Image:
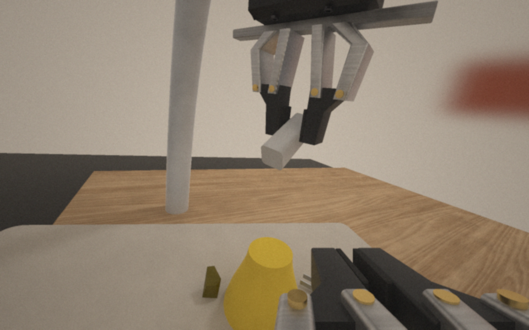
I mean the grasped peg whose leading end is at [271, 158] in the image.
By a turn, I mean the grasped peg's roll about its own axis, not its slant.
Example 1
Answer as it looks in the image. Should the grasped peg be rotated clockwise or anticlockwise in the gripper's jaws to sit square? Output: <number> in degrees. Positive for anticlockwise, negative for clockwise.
9
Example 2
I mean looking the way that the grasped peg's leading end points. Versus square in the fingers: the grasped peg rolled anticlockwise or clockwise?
Anticlockwise
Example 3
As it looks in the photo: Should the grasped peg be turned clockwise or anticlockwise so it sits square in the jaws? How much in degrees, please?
9 degrees anticlockwise
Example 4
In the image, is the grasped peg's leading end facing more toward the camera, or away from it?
Toward
